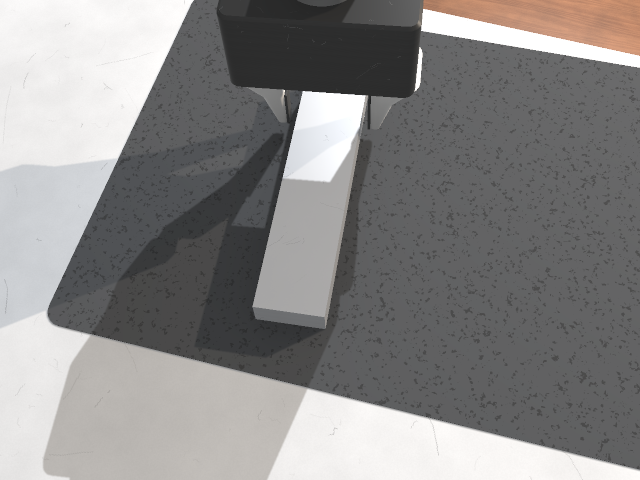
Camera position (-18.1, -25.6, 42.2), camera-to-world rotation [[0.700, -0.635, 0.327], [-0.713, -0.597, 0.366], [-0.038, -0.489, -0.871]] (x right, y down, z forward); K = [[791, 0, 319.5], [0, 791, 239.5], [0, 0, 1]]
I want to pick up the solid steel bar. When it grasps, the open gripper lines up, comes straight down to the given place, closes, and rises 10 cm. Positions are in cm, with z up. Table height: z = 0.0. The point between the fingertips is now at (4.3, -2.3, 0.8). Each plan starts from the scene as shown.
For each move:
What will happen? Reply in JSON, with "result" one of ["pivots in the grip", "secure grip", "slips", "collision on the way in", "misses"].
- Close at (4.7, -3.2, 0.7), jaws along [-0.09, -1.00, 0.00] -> {"result": "collision on the way in"}
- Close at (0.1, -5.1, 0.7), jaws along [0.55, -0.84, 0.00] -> {"result": "secure grip"}
